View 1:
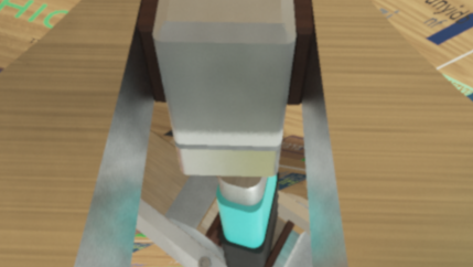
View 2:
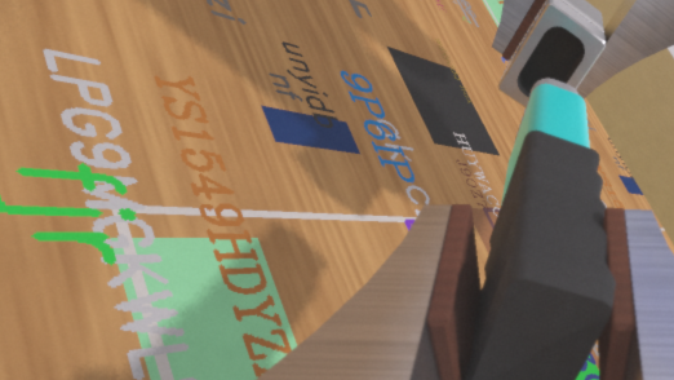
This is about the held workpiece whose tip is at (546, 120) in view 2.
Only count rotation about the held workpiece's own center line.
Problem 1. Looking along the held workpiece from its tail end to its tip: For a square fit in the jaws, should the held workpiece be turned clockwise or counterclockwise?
counterclockwise
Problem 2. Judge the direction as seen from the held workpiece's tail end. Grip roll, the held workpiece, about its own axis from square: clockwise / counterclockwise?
clockwise
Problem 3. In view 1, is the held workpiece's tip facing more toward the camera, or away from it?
toward
